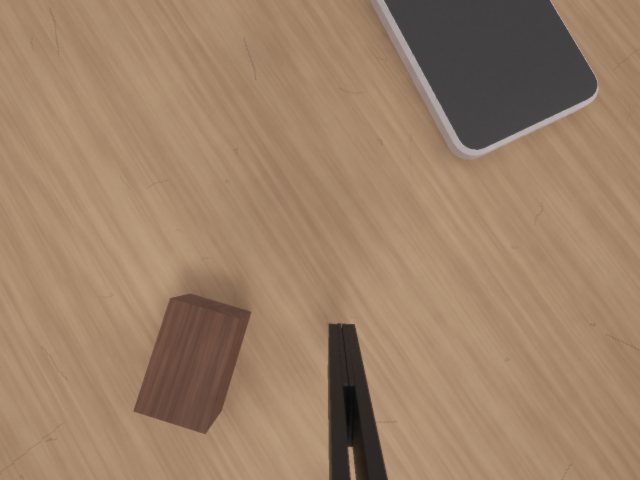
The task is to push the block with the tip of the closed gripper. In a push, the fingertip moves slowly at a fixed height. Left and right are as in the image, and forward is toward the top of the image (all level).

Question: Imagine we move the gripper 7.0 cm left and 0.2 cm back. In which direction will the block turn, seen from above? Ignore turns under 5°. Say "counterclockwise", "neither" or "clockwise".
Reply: counterclockwise

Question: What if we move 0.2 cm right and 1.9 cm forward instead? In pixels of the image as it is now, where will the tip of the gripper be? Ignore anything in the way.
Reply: (345, 299)

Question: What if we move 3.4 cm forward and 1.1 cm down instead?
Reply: (339, 261)

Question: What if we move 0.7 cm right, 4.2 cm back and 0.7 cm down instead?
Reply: (358, 444)
